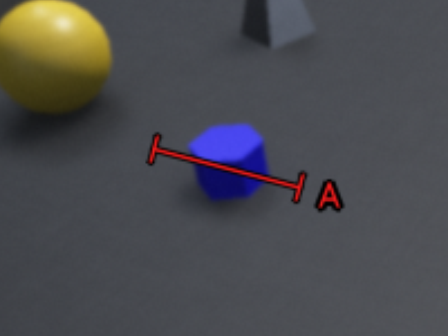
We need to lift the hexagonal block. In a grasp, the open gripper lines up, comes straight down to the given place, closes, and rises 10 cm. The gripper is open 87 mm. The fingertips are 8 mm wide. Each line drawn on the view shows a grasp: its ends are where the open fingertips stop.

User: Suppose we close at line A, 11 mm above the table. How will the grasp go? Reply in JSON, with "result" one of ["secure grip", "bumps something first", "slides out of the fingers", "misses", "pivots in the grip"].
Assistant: {"result": "secure grip"}
